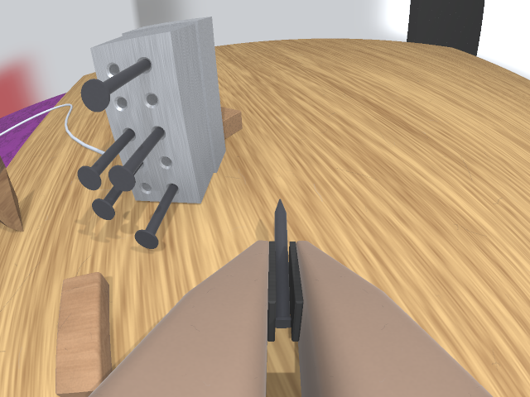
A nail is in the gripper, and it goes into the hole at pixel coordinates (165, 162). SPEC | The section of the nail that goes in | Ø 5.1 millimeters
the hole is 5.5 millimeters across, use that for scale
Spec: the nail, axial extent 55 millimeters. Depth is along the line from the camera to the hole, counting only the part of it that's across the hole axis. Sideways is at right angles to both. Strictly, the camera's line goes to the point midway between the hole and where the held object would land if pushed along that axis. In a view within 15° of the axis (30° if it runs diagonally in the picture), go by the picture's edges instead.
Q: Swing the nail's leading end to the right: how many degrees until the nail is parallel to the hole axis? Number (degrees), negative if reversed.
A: +8

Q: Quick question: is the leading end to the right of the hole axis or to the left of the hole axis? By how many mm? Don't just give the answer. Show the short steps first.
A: Leading end at [280, 199], hole at [165, 162]
Gap along the axis ≈ 11.8 mm
Pushed straight in, it lands at [281, 183]
Its miss has a component of 117.2 px to the right
Scale that way ≈ 2.1 px/mm
Offset = 117.2 / 2.1 = 55.8 mm
Answer: 55.8 mm right

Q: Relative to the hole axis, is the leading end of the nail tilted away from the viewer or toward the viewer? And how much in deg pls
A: 8° toward

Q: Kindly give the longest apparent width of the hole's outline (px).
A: 11

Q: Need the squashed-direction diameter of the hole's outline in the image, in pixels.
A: 8

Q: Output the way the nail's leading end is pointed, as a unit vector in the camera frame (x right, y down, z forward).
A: [0.01, -0.76, 0.64]

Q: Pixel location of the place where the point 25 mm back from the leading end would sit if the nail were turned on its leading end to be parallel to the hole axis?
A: [276, 241]
